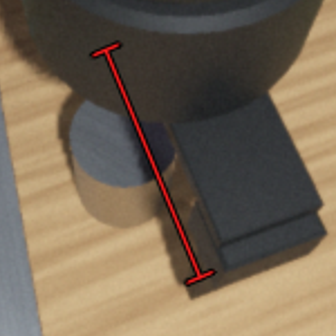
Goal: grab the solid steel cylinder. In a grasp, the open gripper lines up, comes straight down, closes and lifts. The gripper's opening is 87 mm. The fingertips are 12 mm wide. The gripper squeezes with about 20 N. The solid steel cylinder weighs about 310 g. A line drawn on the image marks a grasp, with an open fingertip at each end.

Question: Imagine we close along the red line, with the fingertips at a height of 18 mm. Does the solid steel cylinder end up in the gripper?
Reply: Yes.
